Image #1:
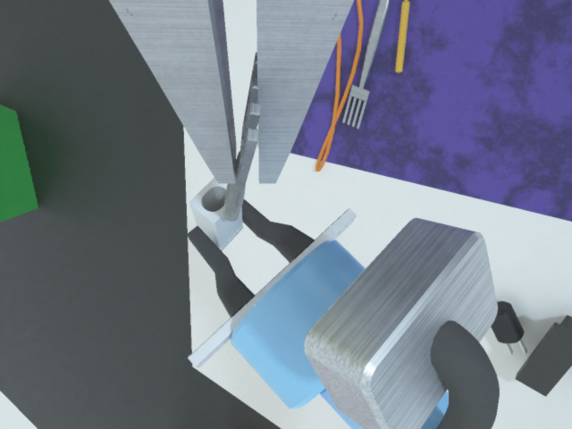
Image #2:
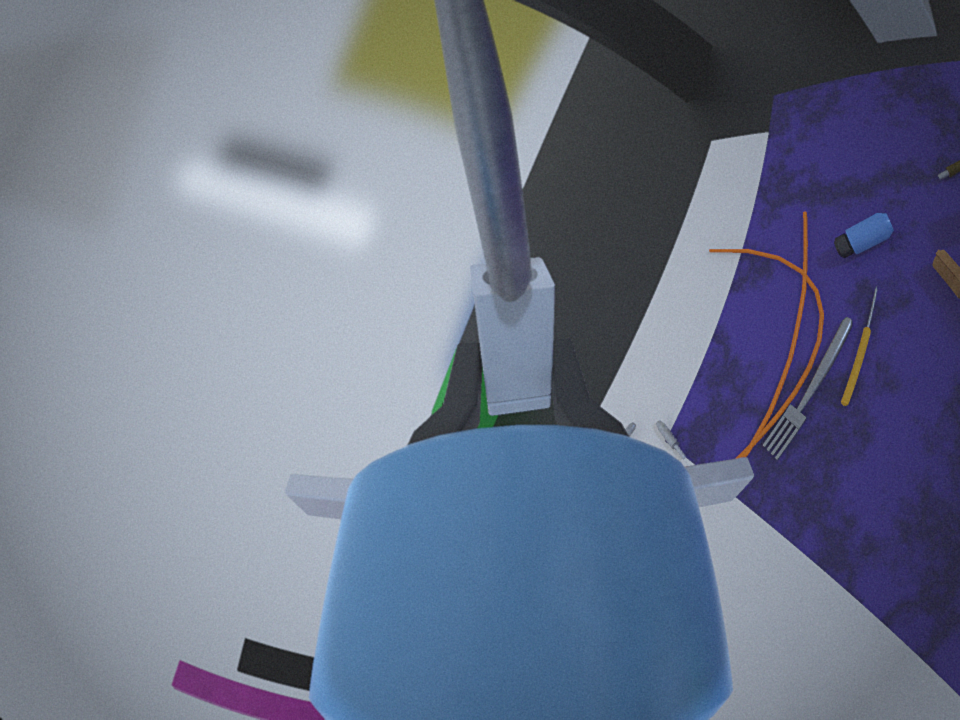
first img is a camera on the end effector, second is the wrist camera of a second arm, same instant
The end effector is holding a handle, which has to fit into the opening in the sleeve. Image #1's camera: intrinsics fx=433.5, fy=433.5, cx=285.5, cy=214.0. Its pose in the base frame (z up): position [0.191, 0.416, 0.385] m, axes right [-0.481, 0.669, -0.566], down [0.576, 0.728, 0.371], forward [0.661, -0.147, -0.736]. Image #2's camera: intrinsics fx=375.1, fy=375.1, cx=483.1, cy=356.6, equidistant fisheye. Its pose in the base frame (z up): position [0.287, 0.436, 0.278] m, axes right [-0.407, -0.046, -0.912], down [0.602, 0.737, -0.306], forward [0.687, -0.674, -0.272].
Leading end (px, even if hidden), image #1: [231, 212]
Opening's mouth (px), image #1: [215, 198]
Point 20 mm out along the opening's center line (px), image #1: [211, 178]
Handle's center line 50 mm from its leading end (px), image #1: [237, 183]
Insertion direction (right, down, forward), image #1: [-0.07, 0.39, 0.92]
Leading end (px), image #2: [513, 293]
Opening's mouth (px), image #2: [510, 274]
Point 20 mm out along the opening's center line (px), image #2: [504, 196]
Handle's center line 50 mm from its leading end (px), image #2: [471, 55]
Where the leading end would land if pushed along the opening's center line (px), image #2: [513, 297]
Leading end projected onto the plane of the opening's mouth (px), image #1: [231, 213]
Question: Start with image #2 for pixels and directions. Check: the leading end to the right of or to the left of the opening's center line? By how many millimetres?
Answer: Right, 1 mm
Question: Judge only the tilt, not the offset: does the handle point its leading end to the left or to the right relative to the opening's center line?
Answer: Right
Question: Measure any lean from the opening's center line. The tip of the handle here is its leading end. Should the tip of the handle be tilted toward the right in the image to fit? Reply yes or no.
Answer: no
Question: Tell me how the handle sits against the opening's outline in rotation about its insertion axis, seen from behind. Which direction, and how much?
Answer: Counterclockwise, 36 degrees
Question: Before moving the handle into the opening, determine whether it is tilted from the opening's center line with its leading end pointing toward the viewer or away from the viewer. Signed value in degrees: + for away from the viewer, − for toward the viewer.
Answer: 12
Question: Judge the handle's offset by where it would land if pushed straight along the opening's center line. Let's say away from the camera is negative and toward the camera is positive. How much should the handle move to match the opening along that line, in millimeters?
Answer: -10 mm
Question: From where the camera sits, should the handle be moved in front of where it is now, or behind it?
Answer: behind
